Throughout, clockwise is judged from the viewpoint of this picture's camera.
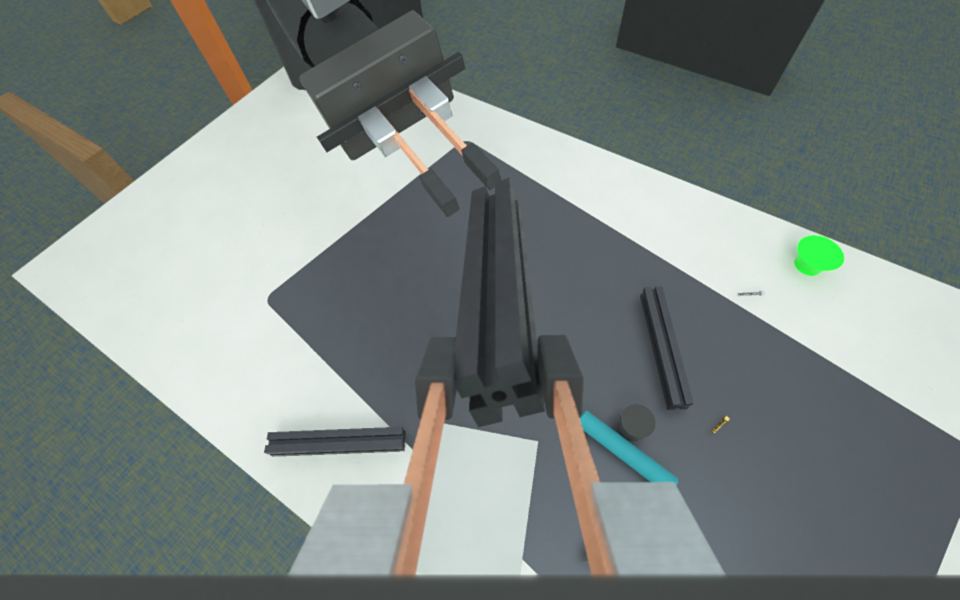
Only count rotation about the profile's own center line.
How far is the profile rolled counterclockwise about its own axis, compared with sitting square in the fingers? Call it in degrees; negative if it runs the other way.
19.0
